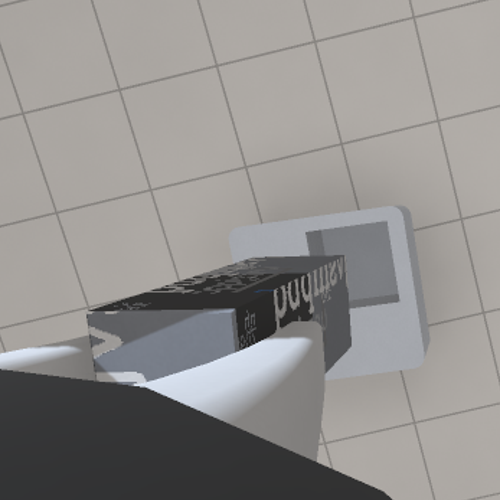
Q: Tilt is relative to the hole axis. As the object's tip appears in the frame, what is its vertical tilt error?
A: Tip tilted up
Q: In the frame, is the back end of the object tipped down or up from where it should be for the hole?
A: down
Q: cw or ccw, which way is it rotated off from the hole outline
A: cw
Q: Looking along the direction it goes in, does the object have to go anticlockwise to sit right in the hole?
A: Yes
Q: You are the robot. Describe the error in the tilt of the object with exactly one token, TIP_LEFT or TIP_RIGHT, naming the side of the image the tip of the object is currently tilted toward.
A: TIP_RIGHT
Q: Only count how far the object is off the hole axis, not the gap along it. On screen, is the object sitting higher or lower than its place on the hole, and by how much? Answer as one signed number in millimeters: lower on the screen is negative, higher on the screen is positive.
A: -2.7 mm
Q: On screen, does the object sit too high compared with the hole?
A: No
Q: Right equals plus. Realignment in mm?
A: 1.6 mm
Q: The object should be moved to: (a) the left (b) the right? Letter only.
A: b
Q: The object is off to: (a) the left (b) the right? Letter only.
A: a
